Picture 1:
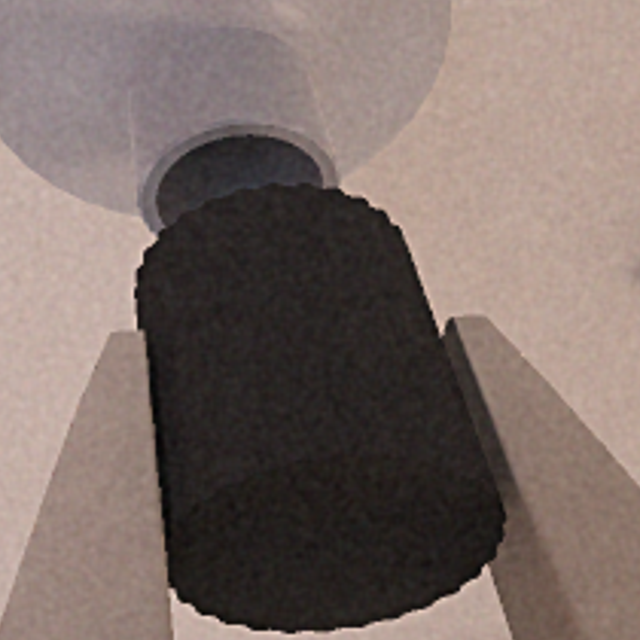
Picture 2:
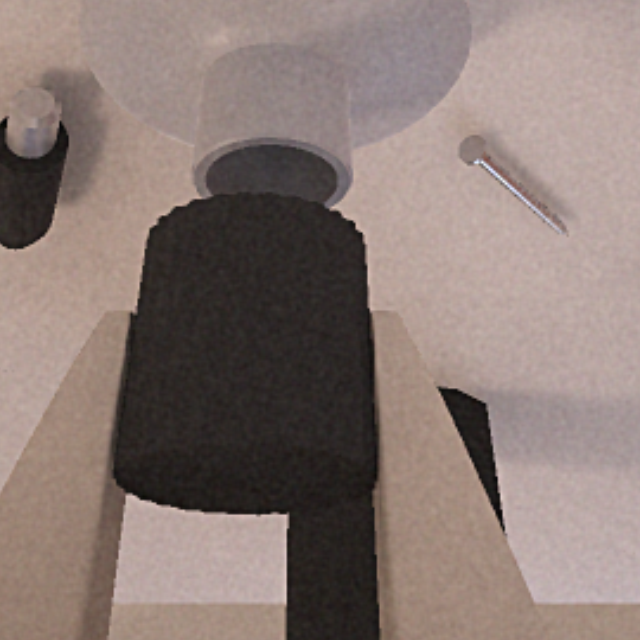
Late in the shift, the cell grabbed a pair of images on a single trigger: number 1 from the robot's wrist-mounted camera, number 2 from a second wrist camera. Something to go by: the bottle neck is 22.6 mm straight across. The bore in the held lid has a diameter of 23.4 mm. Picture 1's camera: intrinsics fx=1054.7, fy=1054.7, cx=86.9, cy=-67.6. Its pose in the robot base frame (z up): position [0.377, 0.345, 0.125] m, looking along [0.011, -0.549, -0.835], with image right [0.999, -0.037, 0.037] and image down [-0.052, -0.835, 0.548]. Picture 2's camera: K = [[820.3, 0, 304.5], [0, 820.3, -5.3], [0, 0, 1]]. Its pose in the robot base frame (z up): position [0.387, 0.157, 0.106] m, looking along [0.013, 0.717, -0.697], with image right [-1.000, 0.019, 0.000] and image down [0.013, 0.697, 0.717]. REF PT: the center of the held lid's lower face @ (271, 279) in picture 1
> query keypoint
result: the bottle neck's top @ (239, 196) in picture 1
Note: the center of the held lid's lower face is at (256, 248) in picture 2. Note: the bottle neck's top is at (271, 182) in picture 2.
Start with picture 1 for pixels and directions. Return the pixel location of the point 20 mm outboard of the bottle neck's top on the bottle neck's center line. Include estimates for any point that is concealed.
(273, 356)

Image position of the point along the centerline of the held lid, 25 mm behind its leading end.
(327, 529)

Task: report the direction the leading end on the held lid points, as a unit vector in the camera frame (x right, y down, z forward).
[-0.04, -0.55, 0.84]

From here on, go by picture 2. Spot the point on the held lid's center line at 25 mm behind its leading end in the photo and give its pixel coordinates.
(247, 464)

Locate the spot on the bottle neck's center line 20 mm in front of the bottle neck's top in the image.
(267, 325)

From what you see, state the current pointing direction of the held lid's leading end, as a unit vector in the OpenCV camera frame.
[0.00, -0.72, 0.70]

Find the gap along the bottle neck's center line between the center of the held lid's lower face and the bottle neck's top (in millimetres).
10 mm

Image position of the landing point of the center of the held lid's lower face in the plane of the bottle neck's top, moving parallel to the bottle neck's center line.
(259, 178)

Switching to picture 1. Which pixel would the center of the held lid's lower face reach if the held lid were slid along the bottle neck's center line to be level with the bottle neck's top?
(254, 202)

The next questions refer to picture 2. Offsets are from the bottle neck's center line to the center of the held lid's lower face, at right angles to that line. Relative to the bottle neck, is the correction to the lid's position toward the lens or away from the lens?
Away from the lens

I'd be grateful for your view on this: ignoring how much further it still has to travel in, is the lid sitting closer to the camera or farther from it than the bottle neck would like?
closer

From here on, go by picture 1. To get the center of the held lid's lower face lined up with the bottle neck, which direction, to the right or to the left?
Left

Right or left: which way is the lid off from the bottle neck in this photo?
It's off to the right.
